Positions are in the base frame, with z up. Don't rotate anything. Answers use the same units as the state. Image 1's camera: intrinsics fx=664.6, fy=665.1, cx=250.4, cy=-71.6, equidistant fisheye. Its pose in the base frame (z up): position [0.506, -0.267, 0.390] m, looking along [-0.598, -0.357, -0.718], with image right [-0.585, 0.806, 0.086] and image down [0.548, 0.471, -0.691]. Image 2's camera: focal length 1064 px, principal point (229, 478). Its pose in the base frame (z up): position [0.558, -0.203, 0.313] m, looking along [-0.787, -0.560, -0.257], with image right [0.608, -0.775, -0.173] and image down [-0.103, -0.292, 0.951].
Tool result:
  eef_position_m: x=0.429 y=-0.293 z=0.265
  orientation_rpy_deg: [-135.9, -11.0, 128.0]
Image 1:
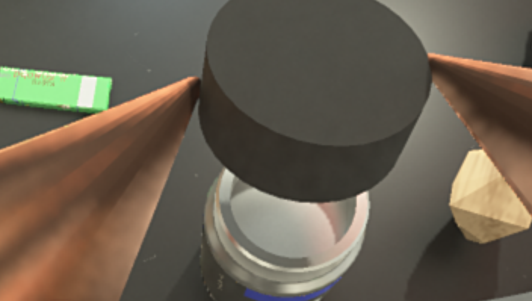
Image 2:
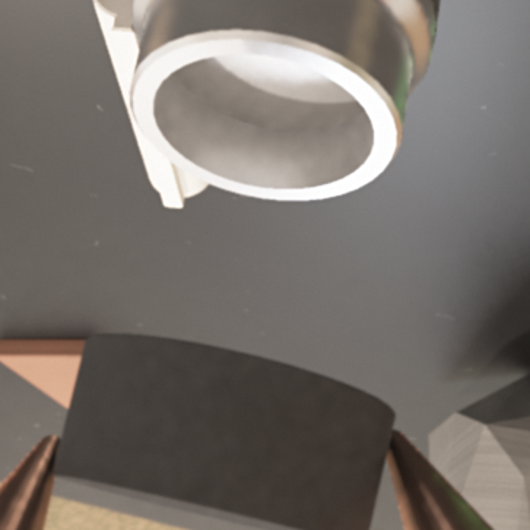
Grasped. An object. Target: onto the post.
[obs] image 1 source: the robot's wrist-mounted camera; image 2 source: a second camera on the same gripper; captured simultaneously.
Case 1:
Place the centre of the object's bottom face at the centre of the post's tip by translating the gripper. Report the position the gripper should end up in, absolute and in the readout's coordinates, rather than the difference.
x=0.431 y=-0.287 z=0.225

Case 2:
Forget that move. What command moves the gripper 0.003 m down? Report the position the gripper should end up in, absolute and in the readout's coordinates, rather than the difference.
x=0.429 y=-0.293 z=0.262
